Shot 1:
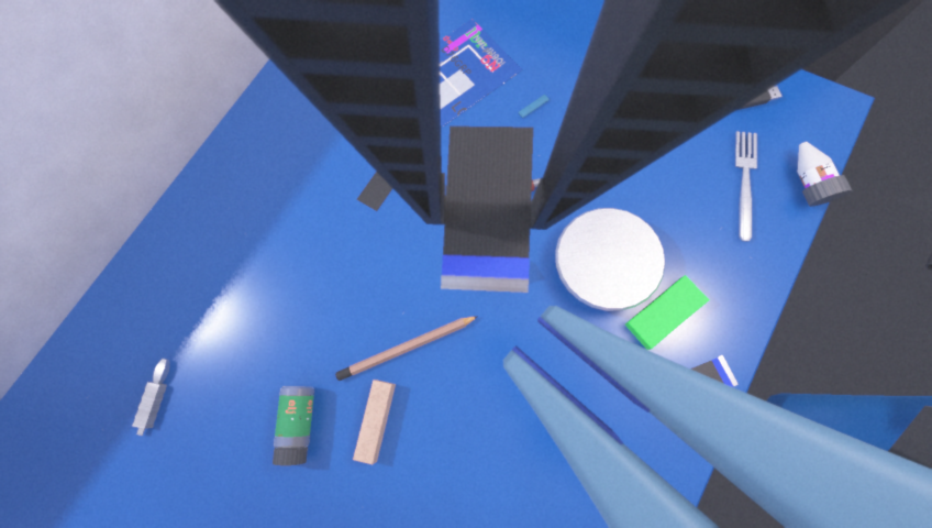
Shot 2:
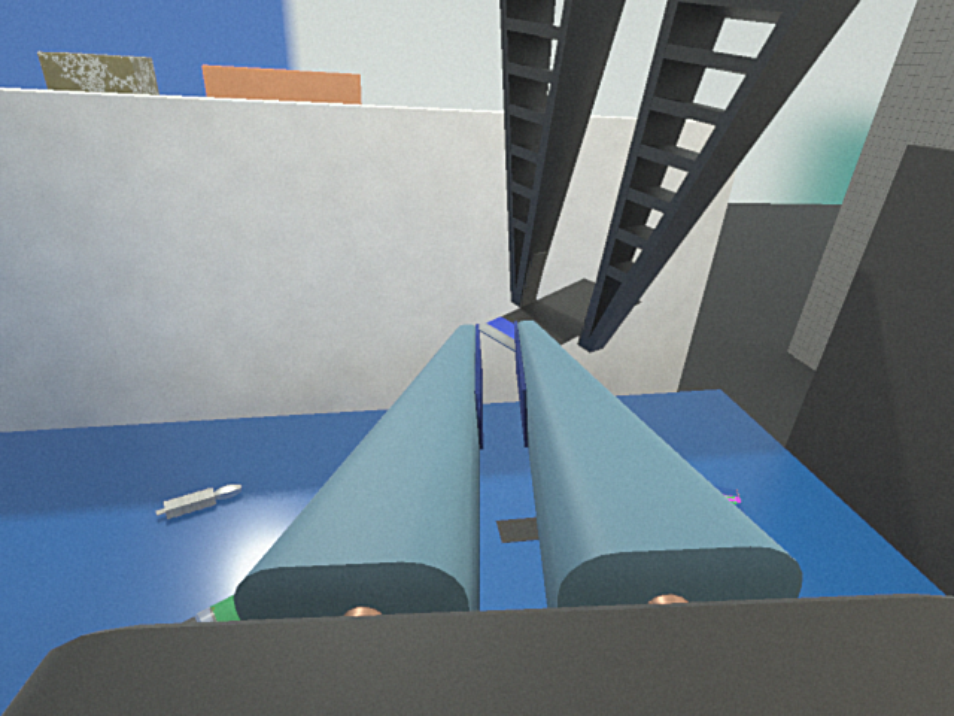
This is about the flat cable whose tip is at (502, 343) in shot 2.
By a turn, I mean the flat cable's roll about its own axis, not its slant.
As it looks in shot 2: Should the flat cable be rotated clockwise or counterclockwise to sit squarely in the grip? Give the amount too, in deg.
Clockwise, 6°

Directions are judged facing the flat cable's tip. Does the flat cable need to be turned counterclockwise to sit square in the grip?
No
